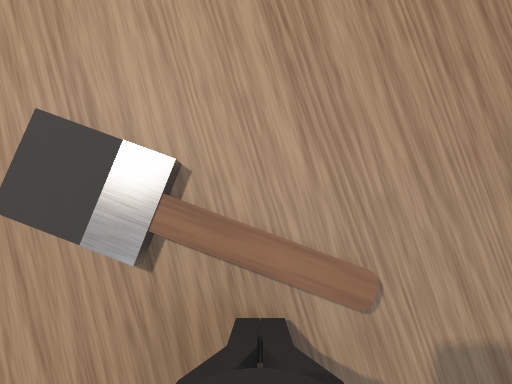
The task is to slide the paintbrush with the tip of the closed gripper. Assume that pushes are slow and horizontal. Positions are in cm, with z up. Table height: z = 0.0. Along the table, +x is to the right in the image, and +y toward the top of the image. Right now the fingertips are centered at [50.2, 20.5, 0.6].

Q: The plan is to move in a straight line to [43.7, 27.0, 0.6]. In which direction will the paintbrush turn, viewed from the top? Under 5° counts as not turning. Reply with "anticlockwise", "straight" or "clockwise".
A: straight

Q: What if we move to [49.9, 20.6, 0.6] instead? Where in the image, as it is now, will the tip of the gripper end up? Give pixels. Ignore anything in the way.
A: [254, 329]

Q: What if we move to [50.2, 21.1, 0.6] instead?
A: [260, 318]

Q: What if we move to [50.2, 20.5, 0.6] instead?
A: [260, 331]
